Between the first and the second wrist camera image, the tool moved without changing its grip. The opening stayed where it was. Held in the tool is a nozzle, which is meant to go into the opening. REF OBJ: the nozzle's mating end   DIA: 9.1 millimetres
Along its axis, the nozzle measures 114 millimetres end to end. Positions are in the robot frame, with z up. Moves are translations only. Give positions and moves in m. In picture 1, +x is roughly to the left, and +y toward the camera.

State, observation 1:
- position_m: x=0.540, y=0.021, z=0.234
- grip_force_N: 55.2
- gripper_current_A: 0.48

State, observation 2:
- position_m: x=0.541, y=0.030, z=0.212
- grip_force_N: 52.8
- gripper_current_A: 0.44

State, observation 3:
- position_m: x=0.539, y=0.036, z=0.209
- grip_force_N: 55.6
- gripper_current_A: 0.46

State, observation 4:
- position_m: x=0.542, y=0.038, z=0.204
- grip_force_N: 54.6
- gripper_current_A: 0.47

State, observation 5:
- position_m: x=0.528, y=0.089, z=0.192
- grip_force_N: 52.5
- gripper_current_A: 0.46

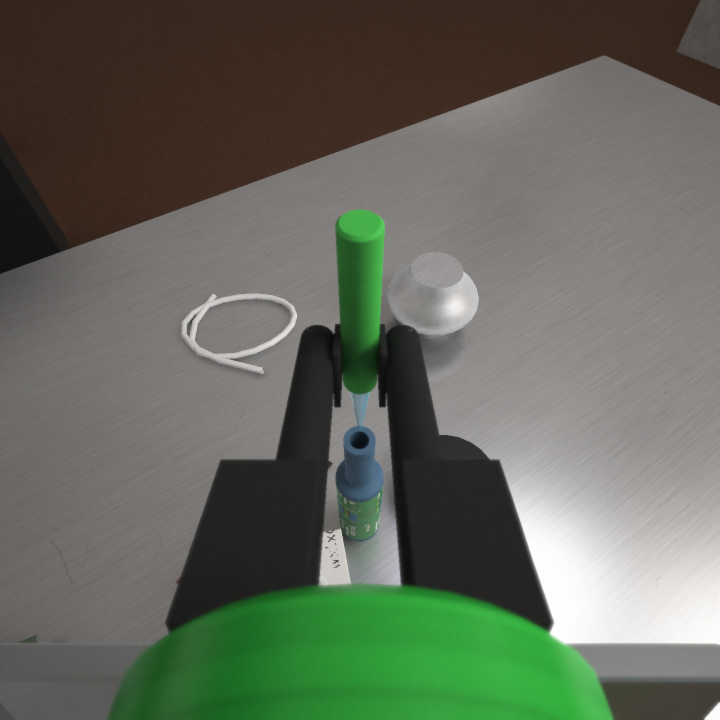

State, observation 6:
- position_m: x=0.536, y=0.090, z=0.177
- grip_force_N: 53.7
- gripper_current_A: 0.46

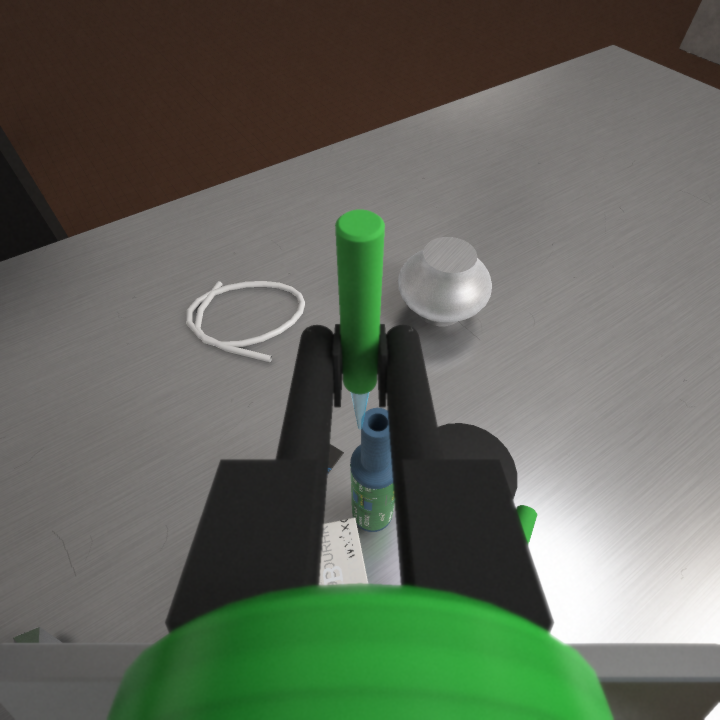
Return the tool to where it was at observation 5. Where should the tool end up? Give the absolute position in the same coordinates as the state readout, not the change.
x=0.528, y=0.089, z=0.192
